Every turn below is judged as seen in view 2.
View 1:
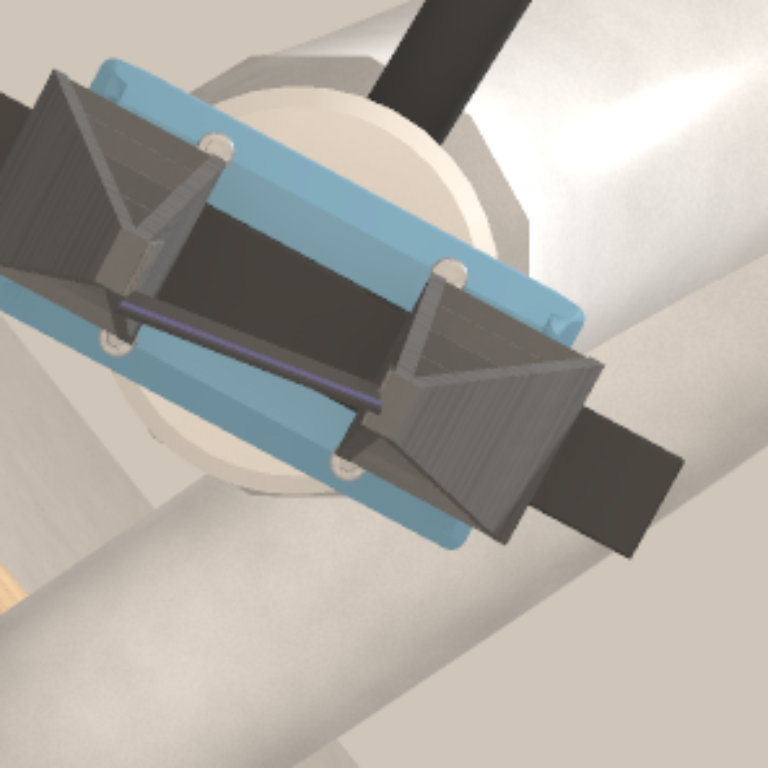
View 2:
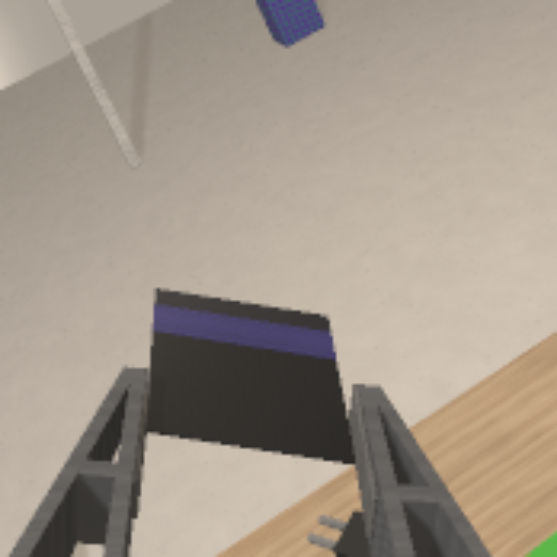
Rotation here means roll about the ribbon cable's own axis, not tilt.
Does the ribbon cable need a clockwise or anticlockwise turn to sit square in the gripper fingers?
anticlockwise

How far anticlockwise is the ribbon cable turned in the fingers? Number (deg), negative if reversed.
-7

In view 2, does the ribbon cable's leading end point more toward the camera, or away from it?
away

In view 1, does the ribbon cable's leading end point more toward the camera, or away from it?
toward
